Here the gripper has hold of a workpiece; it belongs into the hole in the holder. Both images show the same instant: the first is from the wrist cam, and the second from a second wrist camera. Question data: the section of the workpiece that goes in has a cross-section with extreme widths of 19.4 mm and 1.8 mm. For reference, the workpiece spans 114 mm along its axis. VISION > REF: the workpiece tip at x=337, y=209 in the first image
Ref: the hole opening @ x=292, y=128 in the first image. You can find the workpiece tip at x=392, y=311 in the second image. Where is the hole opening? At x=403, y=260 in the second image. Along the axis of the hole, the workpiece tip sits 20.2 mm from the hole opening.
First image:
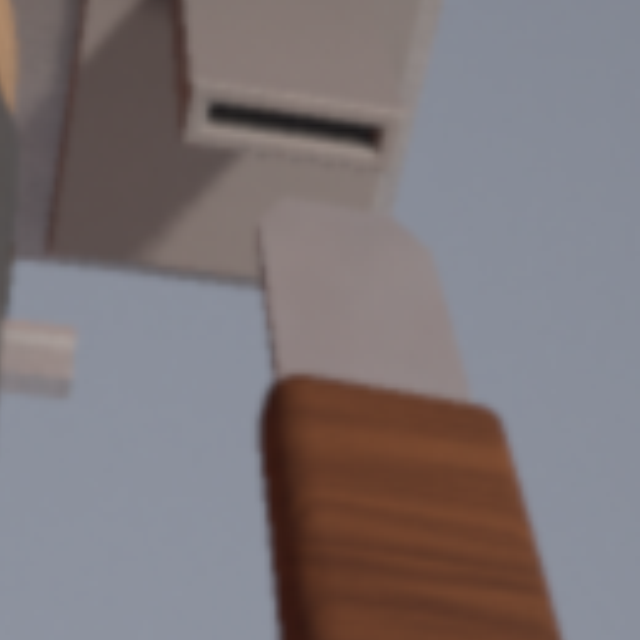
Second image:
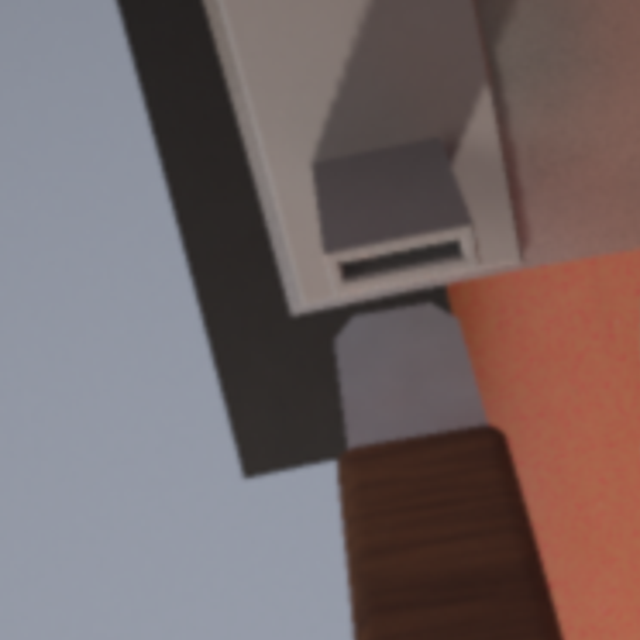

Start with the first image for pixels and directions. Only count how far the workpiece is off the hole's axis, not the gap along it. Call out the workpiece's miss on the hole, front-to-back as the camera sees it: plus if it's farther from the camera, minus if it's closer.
+2 mm

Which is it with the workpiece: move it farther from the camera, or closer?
Move it closer to the camera, 2 mm.
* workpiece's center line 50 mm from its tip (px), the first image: x=385, y=450
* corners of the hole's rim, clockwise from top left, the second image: x=342, y=264, x=460, y=240, x=463, y=256, x=345, y=280
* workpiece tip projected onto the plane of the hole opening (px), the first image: x=321, y=136
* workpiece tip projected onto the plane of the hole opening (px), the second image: x=381, y=261
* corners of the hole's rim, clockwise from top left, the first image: x=209, y=104, x=379, y=129, x=374, y=152, x=205, y=127
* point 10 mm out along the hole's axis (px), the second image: x=408, y=283

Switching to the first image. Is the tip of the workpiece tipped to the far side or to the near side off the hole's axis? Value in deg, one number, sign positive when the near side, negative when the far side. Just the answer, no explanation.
0

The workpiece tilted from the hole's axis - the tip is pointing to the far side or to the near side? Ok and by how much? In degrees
0°
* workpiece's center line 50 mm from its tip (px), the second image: x=426, y=478

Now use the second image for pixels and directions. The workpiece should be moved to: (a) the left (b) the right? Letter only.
b

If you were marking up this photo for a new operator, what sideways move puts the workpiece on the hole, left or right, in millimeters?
Right, 4 mm
